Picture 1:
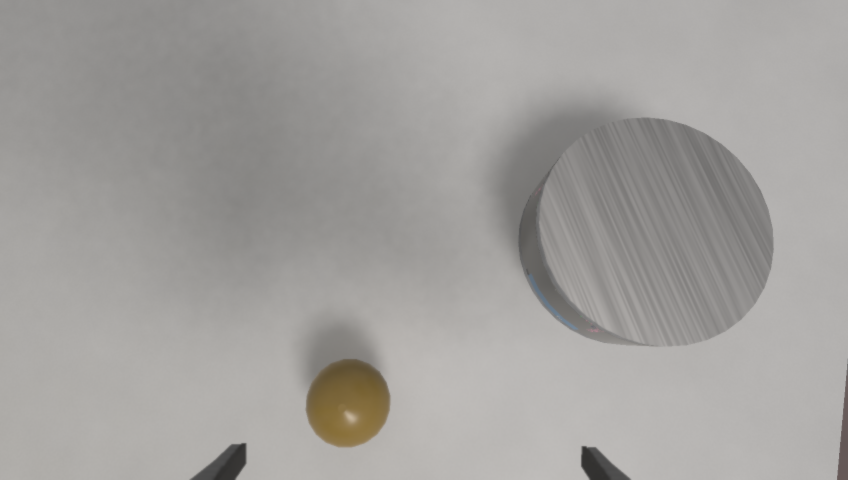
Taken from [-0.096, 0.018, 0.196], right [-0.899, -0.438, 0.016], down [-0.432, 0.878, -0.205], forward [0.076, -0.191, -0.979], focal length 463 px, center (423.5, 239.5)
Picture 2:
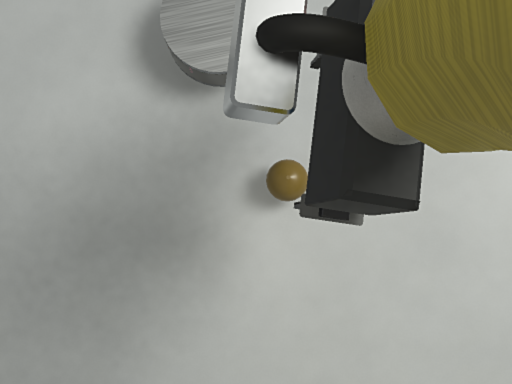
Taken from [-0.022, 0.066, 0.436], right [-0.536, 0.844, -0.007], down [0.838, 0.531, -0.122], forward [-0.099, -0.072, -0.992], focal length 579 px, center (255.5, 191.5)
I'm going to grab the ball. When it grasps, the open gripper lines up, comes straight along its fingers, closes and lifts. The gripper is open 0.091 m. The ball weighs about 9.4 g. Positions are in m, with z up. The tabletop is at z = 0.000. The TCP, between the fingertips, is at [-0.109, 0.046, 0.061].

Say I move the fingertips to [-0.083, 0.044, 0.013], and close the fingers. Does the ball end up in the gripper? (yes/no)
yes

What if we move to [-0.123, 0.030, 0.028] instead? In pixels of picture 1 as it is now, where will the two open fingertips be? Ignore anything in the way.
[339, 402] and [601, 405]

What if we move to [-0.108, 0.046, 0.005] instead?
[294, 415] and [527, 417]

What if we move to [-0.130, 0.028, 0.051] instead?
[353, 416] and [658, 419]

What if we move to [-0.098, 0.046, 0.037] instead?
[243, 415] and [523, 418]

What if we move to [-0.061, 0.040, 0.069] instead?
[89, 352] and [433, 356]
